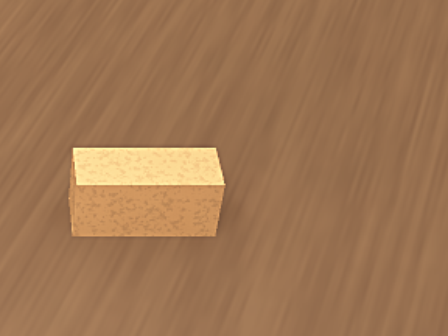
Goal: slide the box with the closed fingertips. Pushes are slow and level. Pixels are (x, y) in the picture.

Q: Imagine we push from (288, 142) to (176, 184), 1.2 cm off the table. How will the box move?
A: It slides, and turns clockwise by about 20° (seen from above).
